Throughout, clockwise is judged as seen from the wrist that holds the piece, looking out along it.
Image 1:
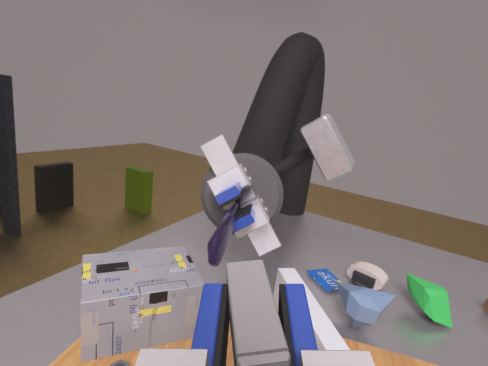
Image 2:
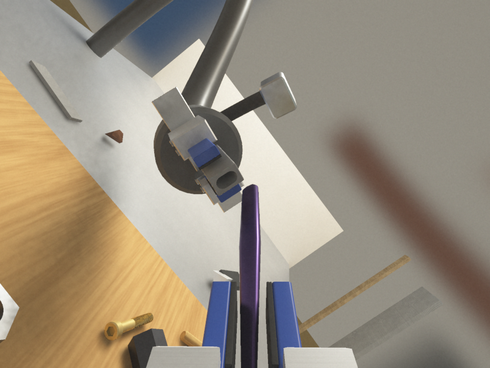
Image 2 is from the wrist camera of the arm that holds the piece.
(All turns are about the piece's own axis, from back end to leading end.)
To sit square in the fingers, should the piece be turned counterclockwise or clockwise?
clockwise
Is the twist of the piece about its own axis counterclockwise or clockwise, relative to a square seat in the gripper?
counterclockwise
